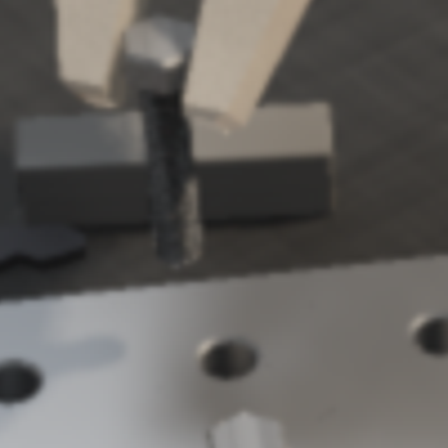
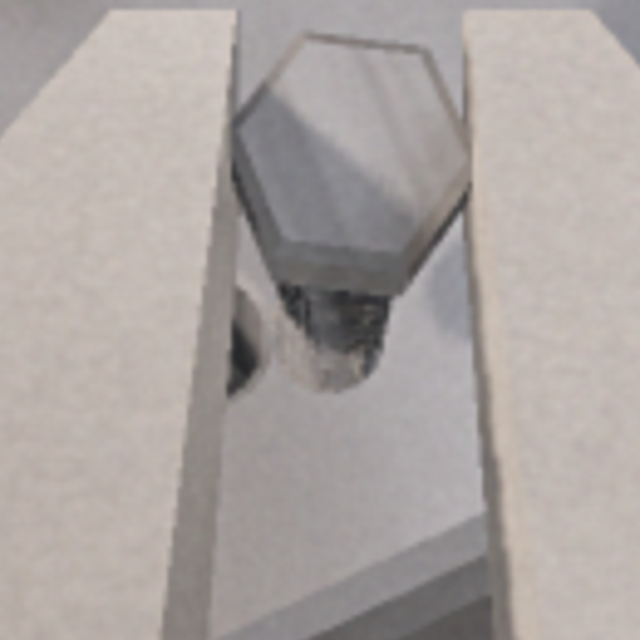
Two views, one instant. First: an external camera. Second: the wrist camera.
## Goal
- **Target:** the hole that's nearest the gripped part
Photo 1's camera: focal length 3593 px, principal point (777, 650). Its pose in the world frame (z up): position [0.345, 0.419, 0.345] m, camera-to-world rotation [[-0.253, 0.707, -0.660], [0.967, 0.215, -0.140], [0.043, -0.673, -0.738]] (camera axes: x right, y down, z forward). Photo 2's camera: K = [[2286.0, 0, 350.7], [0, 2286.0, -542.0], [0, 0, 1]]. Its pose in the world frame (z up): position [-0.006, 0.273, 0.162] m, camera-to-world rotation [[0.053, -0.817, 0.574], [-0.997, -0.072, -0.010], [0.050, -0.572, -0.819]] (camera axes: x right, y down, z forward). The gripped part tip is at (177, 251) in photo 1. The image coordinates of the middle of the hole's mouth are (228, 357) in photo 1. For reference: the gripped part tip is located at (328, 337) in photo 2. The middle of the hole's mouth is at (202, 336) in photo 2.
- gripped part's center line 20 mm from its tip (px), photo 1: (167, 127)
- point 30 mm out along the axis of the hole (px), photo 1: (211, 179)
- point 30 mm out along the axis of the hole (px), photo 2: (200, 175)
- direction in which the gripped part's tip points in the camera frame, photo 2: [-0.04, 0.55, 0.83]
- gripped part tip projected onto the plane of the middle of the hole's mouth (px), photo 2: (318, 398)
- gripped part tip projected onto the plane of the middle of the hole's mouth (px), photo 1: (185, 331)
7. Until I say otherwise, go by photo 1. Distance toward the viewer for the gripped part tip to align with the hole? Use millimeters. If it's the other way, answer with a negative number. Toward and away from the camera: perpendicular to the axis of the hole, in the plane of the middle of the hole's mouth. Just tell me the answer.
5.7
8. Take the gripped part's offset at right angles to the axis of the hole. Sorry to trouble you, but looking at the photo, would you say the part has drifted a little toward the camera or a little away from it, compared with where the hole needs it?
away
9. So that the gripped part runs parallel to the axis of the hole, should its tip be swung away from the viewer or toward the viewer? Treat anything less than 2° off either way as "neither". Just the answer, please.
neither
